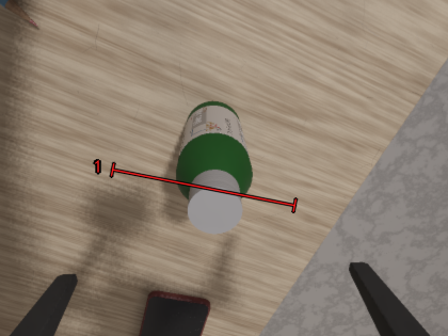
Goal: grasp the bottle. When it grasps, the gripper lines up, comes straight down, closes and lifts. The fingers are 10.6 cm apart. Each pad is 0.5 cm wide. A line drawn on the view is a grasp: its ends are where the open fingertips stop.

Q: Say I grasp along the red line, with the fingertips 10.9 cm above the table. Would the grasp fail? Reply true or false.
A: false
